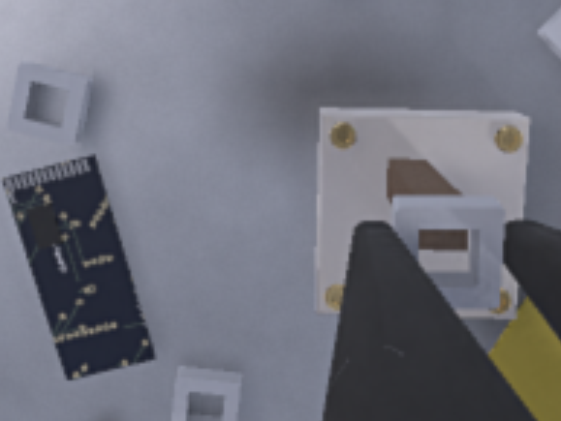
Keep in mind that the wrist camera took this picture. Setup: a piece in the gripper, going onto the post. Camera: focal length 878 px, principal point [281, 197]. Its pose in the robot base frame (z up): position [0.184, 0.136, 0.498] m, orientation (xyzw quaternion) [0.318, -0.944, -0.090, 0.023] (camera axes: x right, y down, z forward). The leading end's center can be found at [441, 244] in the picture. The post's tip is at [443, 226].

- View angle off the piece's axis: 19.7°
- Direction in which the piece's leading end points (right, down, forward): [0.03, -0.26, 0.97]
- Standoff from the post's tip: 10.0 mm
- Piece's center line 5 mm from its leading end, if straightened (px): [446, 250]
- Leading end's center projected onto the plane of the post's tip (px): [433, 231]
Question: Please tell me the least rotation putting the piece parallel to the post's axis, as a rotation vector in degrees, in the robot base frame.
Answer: [4, 2, 0]
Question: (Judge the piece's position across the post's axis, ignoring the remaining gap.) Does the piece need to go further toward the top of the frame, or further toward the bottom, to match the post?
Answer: Further toward the top
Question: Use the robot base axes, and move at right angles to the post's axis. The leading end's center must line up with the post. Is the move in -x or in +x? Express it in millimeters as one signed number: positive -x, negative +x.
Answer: 0.9
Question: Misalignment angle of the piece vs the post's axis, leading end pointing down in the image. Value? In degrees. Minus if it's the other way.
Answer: -4.3
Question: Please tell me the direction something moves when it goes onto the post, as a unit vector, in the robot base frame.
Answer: [0.00, 0.00, -1.00]
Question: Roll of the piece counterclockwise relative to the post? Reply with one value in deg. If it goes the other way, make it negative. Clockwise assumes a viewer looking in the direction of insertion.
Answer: 1.5
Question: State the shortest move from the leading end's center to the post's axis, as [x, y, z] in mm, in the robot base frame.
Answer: [-0.9, -2.1, 0.0]
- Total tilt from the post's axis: 4.5°
